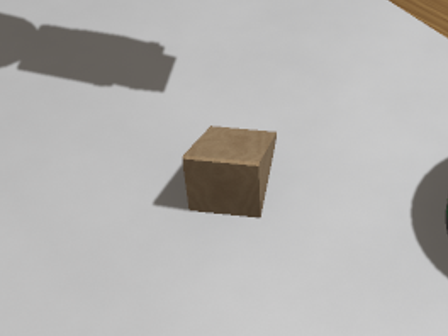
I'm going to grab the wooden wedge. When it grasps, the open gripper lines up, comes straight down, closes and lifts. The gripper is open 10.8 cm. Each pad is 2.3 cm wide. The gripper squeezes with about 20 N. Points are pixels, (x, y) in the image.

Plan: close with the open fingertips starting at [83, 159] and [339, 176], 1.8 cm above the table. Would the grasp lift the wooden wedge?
Yes
